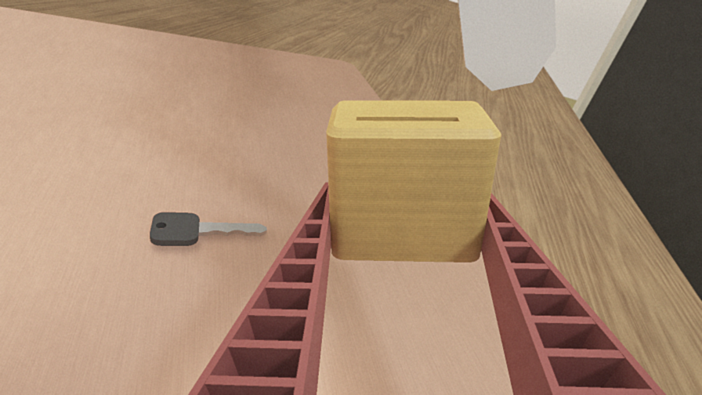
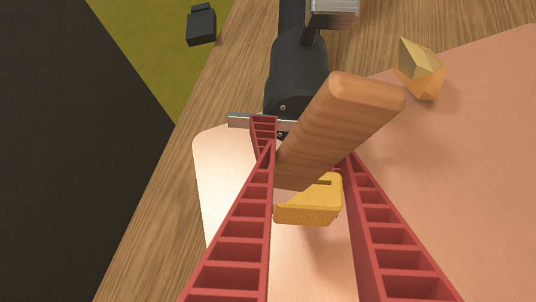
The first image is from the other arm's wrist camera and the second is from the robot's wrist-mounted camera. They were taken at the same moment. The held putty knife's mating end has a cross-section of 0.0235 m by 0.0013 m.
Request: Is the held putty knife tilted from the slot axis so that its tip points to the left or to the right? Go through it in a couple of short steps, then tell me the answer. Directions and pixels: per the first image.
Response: Tip at (511, 86)
10 mm back along its center line: (509, 49)
If it were straight, that would be at (518, 48)
The difference has a component of 8.9 px to the left
At about 3.97 px/mm, that's 8.9 / 3.97 = 2.2 mm
Its back end leans asin(2.2 / 10) = 13° that way, so its tip points to the right
Answer: right
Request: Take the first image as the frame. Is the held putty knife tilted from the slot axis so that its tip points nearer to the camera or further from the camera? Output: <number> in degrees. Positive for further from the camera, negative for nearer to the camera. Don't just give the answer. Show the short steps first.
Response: Tip at (511, 86)
10 mm back along its center line: (509, 49)
If it were straight, that would be at (518, 48)
The difference has a component of 0.1 px further from the camera
At about 0.74 px/mm, that's 0.1 / 0.74 = 0.1 mm
Its back end leans asin(0.1 / 10) = 1° that way, so its tip points nearer to the camera
Answer: -1
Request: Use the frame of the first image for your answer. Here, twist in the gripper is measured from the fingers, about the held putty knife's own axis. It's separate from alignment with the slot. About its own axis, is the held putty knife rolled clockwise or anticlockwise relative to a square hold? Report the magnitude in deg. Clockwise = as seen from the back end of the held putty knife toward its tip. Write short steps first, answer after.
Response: Across its tip, its midline runs from (491, 90) to (532, 82)
Square in the fingers, that would run from (491, 90) to (531, 82)
So it's rolled about 1° clockwise
Answer: 1° clockwise
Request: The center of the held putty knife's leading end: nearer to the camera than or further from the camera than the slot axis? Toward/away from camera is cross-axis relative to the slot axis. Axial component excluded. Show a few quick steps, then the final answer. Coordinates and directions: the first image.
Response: The first image: tip at (511, 86), slot at (407, 118)
The second image: tip at (262, 202), slot at (311, 181)
Let g be the gap along the axis, d the offset away from the first image's camera, and s the offset to the right in the first image
s ≈ 25.4 mm
In the first image it looks 9.8 mm out along the axis: 0.95 g + 0.32 d - 0.04 s = 9.8
In the second image it looks -22.7 mm out along the axis: 0.43 g - 0.89 d - 0.14 s = -22.7
Solving: g = 3.6 mm, d = 23.2 mm
Answer: further
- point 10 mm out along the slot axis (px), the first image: (409, 78)
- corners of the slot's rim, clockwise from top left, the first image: (356, 116), (457, 117), (459, 121), (355, 120)
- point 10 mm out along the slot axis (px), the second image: (314, 175)
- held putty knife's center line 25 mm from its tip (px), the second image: (274, 190)
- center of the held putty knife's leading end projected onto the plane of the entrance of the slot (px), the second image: (262, 204)
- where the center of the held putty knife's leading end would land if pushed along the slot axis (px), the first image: (509, 99)
